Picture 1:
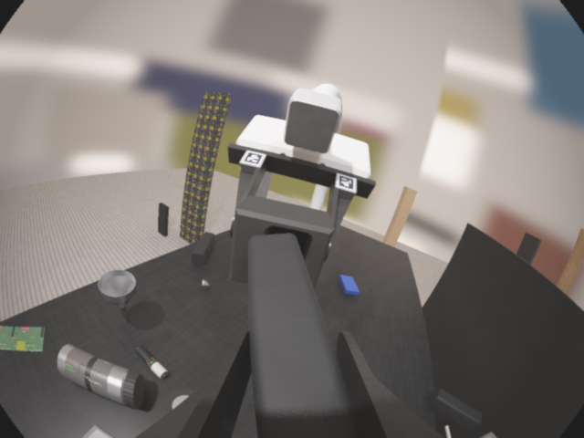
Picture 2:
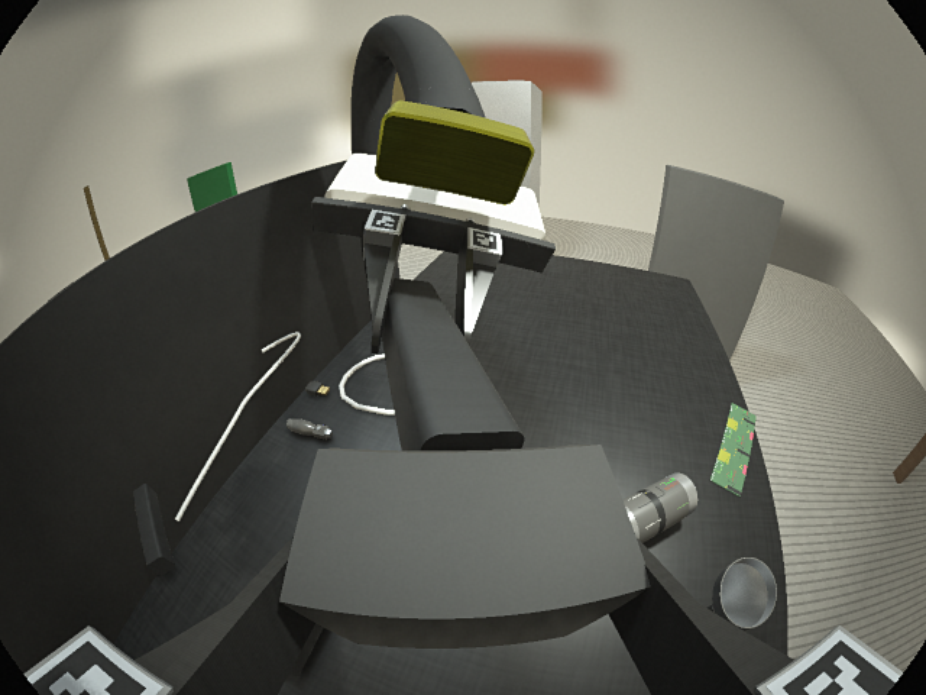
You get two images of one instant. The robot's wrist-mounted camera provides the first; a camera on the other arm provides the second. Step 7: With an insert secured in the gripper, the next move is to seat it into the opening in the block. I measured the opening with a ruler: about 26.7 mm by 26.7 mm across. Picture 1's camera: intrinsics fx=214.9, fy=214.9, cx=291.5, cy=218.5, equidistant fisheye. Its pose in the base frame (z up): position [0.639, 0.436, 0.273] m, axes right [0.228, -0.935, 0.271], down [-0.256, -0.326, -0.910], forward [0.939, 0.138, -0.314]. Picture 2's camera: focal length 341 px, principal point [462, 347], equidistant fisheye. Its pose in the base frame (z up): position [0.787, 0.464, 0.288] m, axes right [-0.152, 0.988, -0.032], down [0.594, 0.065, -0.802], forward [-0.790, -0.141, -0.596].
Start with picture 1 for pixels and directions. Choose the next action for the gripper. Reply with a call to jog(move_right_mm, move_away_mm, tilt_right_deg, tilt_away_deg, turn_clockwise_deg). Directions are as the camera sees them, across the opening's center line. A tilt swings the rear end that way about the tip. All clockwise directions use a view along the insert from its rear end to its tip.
jog(6.5, 0.0, -13, -5, 12)

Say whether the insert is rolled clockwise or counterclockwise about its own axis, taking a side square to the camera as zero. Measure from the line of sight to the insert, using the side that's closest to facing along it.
Clockwise
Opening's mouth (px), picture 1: [285, 251]
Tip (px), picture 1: [273, 254]
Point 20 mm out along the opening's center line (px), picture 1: [282, 270]
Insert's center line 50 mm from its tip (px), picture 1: [286, 331]
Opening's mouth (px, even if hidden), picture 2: [440, 492]
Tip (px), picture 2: [467, 470]
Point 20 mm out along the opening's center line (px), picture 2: [440, 430]
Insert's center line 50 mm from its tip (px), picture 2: [427, 364]
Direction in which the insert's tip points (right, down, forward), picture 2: [0.28, 0.48, -0.83]
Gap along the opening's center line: 6.4 mm
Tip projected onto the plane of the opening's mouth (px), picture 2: [468, 492]
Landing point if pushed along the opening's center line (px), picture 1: [274, 248]
